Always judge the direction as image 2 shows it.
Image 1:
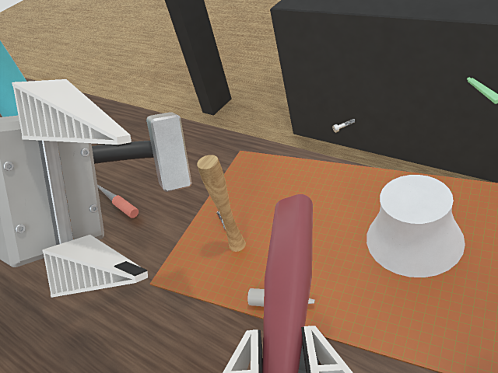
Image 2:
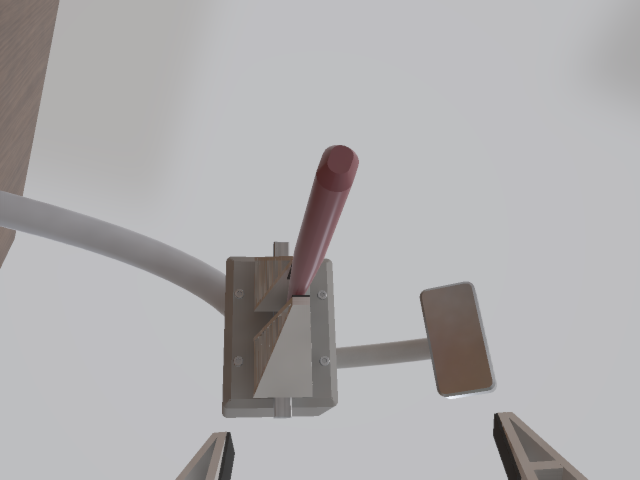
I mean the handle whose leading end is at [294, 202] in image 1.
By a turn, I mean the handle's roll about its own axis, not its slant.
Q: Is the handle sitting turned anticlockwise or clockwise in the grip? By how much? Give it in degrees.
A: 19.4° clockwise
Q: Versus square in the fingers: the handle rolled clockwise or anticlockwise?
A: Clockwise
